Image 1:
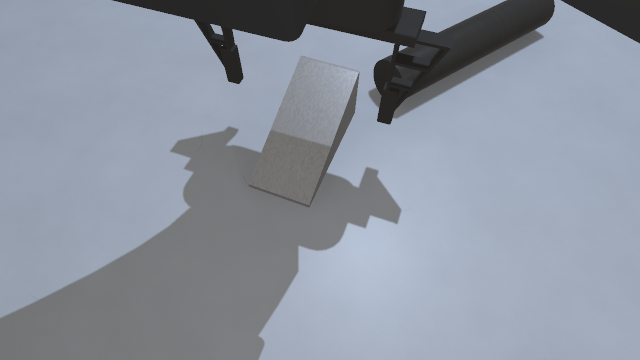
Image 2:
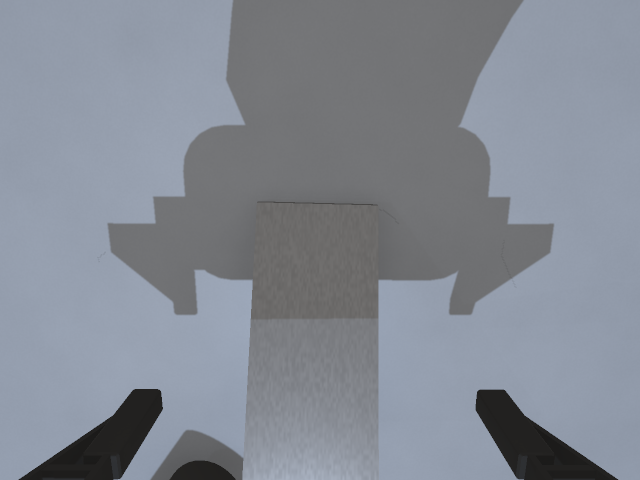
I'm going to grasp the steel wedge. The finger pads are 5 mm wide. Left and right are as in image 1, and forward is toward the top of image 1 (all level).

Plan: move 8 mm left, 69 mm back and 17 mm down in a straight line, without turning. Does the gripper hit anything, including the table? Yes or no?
No
